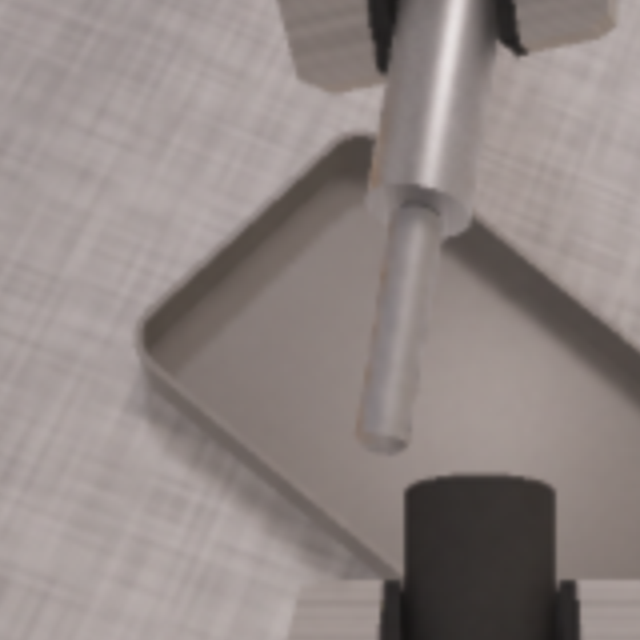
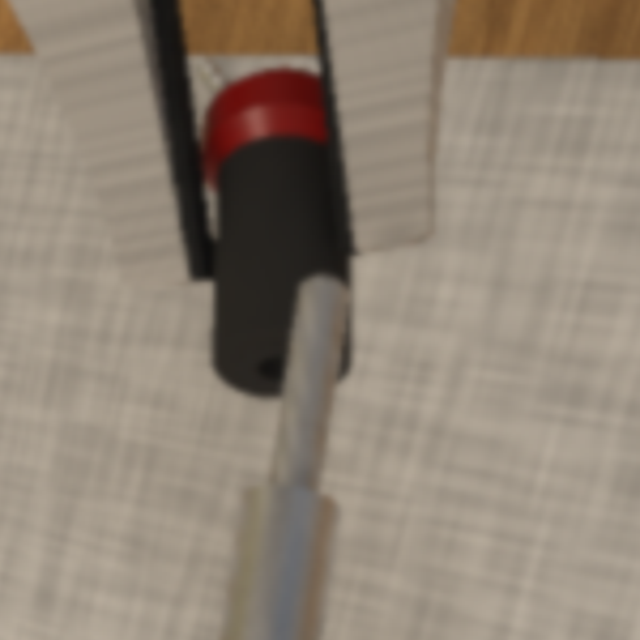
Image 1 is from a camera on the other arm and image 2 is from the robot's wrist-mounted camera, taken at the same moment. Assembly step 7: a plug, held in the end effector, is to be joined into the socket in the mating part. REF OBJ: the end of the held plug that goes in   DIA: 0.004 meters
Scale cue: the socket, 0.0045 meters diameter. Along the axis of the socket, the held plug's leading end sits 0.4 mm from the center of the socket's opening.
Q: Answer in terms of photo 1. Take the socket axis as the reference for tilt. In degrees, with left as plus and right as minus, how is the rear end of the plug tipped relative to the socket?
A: -9°

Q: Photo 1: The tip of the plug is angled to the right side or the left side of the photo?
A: It is angled to the left side.

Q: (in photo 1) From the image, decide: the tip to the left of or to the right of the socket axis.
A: left

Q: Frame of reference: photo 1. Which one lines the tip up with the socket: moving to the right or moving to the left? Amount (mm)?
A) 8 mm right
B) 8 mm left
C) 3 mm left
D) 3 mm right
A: A

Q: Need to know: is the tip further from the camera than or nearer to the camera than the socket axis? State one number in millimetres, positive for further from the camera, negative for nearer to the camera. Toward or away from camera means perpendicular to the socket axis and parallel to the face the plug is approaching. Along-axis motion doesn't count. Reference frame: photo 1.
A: -12

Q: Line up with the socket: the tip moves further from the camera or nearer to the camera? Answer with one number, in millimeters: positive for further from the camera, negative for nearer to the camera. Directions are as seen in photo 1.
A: 12
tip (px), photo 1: [380, 449]
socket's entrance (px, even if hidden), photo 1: [480, 489]
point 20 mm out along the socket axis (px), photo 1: [480, 258]
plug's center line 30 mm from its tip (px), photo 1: [443, 58]
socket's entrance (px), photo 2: [281, 368]
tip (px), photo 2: [325, 285]
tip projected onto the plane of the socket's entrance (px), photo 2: [325, 280]
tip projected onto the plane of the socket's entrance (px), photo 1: [380, 454]

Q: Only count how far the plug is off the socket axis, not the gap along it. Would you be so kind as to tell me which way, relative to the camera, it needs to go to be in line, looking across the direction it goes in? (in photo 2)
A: Away from the camera

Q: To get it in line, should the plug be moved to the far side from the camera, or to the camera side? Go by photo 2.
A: To the far side from the camera, 14 mm.
